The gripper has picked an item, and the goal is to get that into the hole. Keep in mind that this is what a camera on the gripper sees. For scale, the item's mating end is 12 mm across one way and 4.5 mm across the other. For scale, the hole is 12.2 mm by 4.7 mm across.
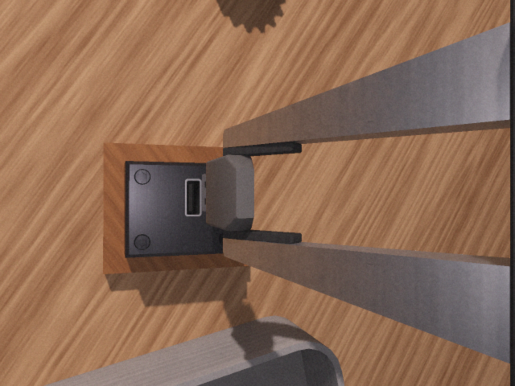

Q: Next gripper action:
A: Shift the item 2.2 mm left and 1.7 mm toward the bottom of the picture. Then push it straight in.
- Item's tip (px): [208, 192]
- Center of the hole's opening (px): [193, 197]
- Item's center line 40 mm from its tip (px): [244, 192]
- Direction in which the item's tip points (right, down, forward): [-0.33, 0.00, 0.95]

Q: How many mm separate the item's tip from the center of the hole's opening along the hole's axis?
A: Hard to tell when looking along the axis: probably 11 to 28 mm. A look from the side would settle it.
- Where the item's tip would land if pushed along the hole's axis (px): [199, 192]
